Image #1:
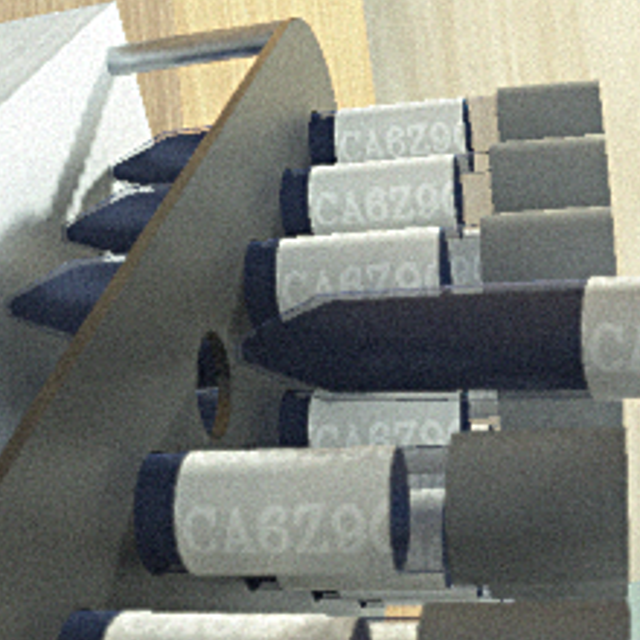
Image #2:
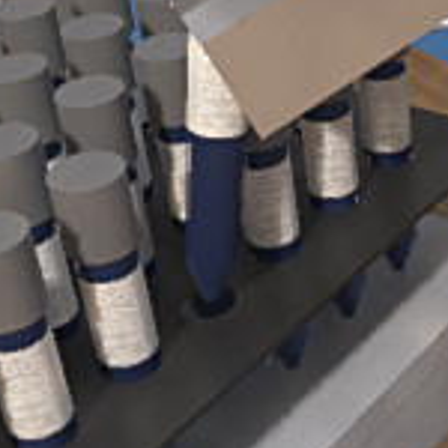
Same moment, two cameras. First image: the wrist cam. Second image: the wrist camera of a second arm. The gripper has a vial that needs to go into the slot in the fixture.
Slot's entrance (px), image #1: [214, 385]
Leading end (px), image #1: [239, 350]
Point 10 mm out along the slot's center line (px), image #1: [311, 381]
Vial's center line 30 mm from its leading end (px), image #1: [534, 340]
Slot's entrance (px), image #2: [207, 301]
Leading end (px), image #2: [211, 298]
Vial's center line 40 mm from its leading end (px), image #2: [218, 101]
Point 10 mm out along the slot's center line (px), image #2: [199, 258]
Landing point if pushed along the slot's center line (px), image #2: [213, 310]
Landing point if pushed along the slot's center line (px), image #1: [212, 352]
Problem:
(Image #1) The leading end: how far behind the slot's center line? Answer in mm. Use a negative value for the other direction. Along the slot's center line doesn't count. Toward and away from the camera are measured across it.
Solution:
0
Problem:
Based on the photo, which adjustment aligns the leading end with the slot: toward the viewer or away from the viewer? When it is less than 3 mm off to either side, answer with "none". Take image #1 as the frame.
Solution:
none
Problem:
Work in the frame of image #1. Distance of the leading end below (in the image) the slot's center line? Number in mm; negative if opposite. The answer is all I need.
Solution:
-3
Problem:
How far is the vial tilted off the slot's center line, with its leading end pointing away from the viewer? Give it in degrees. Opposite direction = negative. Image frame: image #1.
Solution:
11
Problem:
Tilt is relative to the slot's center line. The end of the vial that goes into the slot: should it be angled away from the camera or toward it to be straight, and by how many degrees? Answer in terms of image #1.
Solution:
Toward the camera, 11°
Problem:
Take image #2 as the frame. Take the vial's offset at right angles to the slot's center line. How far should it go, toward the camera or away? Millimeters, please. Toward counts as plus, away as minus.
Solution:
-3 mm
